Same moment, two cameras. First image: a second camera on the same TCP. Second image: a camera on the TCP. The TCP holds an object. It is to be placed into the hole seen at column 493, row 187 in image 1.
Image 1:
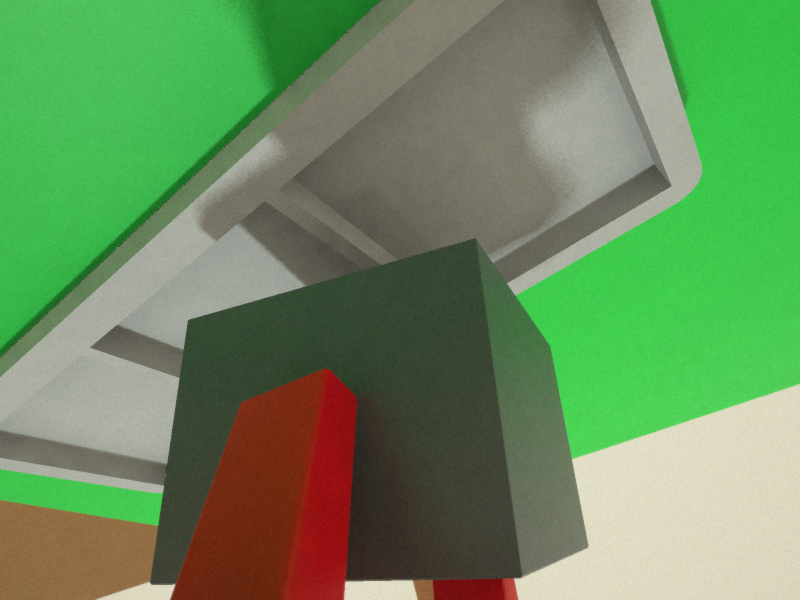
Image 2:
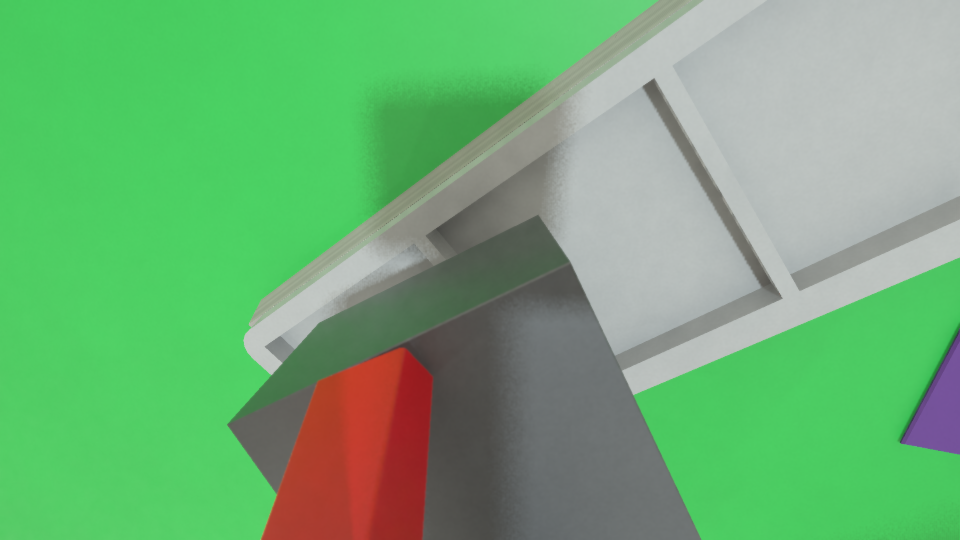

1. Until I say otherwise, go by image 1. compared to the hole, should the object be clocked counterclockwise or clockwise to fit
counterclockwise
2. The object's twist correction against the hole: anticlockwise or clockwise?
The twist correction is anticlockwise.
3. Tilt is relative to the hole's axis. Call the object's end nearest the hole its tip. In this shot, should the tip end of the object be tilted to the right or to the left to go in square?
It should be tilted to the left.
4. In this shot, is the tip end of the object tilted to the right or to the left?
It's tilted to the right.
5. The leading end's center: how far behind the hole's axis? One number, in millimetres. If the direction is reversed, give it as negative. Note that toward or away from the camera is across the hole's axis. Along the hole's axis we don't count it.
+11.3
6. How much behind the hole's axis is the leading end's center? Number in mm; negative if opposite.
+11.3
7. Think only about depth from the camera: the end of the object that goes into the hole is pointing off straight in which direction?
Toward the camera
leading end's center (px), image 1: (391, 333)
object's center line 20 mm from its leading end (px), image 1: (396, 442)
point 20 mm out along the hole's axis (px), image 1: (529, 263)
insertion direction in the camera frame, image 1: [-0.18, -0.75, 0.63]
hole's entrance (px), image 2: (405, 373)
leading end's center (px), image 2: (481, 371)
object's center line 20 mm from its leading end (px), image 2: (480, 423)
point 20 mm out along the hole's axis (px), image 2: (382, 430)
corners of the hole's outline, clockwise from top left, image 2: (264, 346), (414, 243), (551, 402), (399, 470)
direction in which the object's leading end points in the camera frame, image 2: [0.01, -0.26, 0.97]
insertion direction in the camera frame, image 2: [0.14, -0.48, 0.86]
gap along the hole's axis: 17.2 mm
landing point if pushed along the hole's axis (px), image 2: (490, 325)
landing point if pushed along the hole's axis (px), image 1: (377, 268)
